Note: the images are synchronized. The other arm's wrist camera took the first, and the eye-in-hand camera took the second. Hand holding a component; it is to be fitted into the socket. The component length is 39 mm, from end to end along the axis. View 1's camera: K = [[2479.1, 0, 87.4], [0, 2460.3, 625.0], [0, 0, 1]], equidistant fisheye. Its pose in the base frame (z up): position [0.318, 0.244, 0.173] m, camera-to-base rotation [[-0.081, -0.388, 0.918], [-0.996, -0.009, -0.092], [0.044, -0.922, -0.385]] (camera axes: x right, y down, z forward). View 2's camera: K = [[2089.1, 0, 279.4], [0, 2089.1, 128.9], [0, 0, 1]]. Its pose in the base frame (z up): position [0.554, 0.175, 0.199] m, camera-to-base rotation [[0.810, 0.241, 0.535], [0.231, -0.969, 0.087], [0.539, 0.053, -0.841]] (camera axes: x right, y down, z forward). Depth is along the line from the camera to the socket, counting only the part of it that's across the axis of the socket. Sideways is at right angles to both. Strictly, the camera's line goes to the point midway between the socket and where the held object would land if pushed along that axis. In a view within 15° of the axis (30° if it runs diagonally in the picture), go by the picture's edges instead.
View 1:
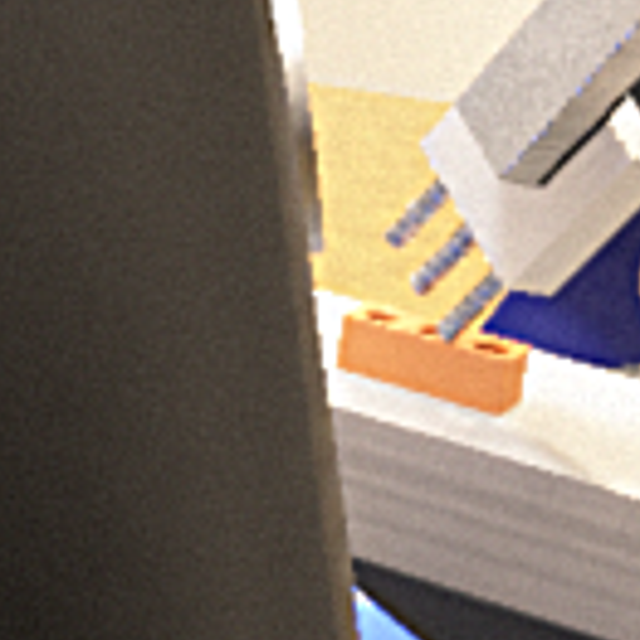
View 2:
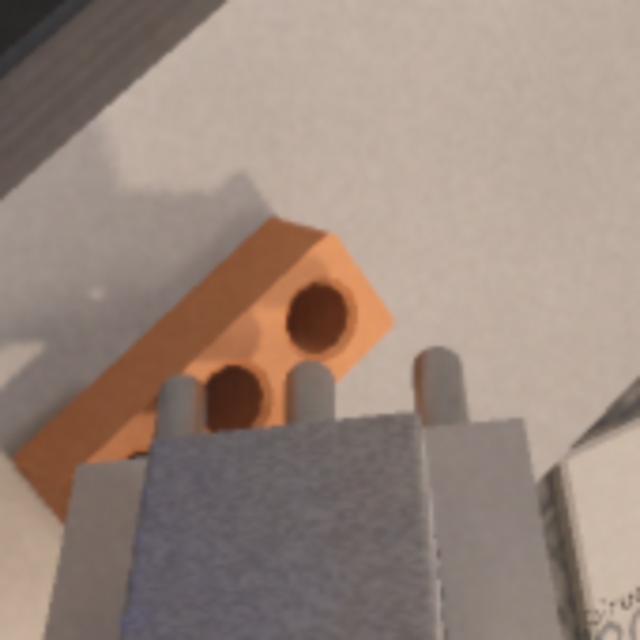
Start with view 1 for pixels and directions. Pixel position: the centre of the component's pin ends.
(418, 287)

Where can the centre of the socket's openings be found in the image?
(436, 330)

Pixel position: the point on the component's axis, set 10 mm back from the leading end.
(465, 238)

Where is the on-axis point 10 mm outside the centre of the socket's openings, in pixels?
(447, 259)

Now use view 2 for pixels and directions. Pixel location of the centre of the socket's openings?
(234, 403)

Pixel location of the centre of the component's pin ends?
(309, 382)

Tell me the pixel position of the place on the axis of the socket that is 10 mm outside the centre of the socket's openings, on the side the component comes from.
(312, 438)

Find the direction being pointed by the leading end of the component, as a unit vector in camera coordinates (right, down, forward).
[0.02, -0.40, 0.92]

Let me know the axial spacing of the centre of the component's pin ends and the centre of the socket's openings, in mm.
5.3

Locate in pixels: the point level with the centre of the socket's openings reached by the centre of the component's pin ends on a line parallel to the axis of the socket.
(269, 365)

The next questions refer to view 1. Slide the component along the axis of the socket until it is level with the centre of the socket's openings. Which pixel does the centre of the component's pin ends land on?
(412, 324)

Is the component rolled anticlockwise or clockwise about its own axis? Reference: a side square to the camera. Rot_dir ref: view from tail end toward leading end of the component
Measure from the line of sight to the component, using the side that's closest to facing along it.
clockwise

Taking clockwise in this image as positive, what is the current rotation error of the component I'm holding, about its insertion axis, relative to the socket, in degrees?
+25°

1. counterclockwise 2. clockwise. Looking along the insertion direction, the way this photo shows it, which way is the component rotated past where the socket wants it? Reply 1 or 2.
2

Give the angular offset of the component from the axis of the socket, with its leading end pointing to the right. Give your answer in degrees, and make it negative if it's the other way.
-30

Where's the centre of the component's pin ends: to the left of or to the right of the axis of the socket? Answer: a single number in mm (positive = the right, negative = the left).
-3.2

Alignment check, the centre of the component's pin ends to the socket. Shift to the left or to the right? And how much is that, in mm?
3.2 mm right

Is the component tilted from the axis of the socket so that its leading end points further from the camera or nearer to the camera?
further

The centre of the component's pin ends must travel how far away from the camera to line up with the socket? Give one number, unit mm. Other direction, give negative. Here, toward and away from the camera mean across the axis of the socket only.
-1.0

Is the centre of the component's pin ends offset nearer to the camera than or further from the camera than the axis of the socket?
further
